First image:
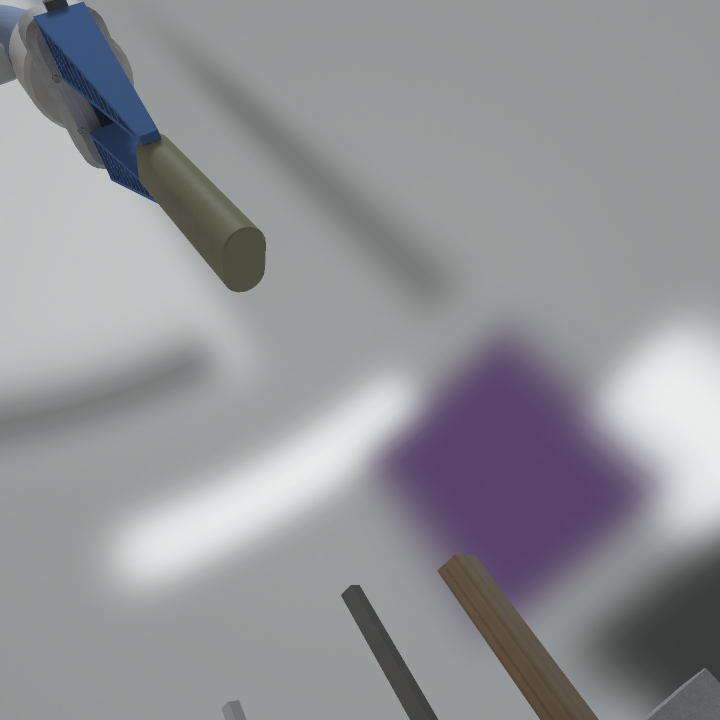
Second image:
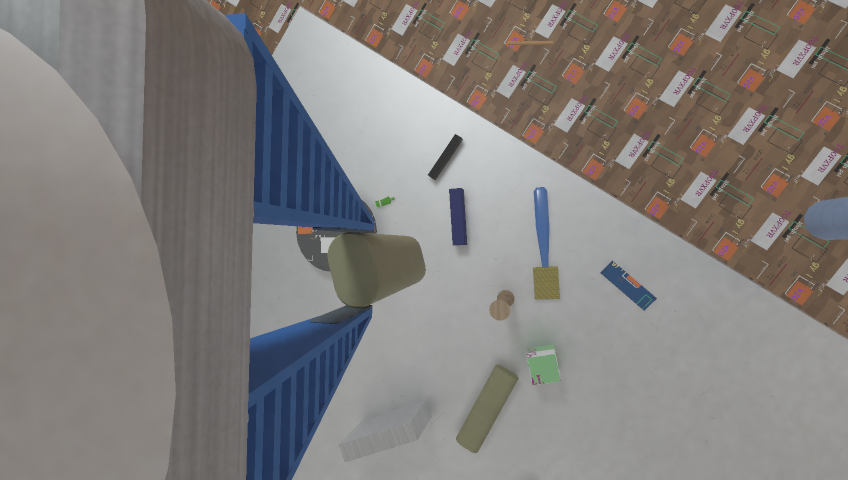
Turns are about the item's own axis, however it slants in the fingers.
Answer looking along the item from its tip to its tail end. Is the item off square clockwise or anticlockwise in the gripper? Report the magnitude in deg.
Clockwise, 16°

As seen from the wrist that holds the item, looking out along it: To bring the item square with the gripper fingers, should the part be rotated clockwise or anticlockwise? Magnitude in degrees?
Clockwise, 16°

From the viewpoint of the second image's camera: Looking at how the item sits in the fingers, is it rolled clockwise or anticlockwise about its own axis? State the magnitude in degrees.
Anticlockwise, 16°

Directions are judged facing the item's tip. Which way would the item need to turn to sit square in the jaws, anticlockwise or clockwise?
Anticlockwise
